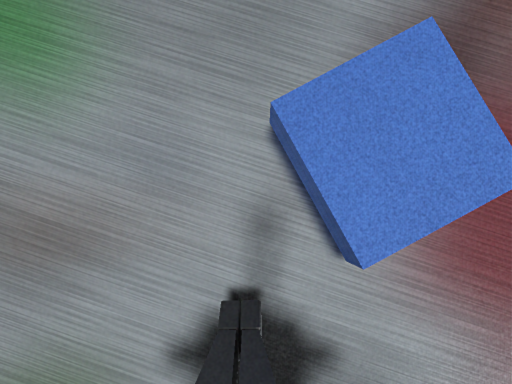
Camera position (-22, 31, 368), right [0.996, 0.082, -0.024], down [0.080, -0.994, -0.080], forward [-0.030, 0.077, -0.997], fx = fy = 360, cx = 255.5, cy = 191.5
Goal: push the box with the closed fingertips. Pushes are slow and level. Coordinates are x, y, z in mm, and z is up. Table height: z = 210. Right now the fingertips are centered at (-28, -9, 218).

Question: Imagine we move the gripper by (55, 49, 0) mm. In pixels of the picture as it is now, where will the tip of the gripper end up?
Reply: (383, 207)

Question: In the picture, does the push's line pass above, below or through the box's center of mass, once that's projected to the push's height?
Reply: Below it

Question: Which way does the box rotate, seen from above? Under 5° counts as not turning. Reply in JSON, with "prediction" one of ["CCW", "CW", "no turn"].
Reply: {"prediction": "CCW"}
